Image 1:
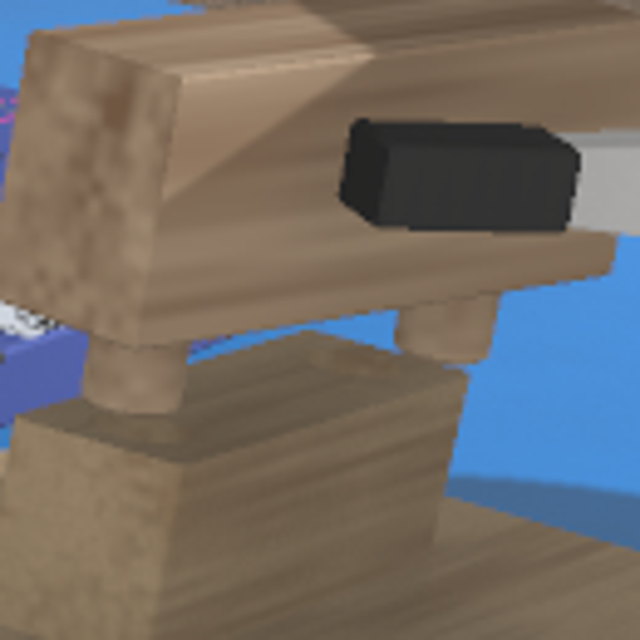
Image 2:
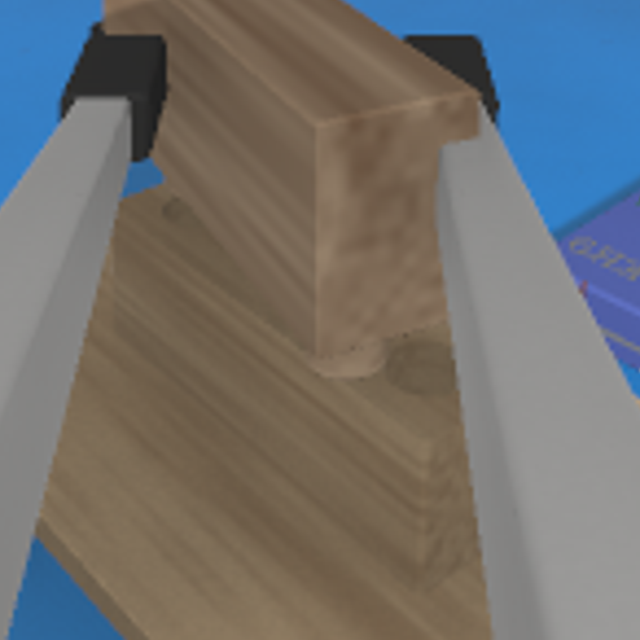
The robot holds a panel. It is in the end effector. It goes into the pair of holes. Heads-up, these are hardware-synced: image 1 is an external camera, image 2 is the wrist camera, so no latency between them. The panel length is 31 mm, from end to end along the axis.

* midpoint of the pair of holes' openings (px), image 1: (249, 394)
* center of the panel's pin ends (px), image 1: (287, 379)
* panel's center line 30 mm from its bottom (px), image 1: (351, 32)
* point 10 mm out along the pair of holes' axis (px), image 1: (273, 281)
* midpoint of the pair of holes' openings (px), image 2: (302, 281)
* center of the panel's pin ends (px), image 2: (264, 264)
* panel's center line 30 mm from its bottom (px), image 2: (261, 6)
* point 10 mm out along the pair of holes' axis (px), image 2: (304, 200)
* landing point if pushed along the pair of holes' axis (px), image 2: (263, 285)
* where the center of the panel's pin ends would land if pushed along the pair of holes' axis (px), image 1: (281, 409)

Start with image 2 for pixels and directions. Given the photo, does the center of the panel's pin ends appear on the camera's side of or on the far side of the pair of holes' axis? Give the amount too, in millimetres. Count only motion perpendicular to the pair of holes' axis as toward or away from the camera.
camera's side, 1 mm

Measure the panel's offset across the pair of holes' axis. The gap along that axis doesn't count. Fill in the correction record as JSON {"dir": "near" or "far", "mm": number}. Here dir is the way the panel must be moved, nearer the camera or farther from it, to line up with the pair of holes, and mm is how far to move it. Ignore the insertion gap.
{"dir": "far", "mm": 1}

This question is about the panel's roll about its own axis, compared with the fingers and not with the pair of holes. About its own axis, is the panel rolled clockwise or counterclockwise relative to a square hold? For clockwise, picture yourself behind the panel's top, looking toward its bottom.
counterclockwise

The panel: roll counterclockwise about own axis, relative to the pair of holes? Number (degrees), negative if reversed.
-14

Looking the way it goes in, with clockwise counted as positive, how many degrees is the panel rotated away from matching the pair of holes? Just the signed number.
+14

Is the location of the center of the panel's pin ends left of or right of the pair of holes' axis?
left

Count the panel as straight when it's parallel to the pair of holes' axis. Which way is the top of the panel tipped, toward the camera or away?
away

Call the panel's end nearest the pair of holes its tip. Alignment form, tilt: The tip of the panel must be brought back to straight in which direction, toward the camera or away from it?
The tip must be brought back 2° away from the camera.
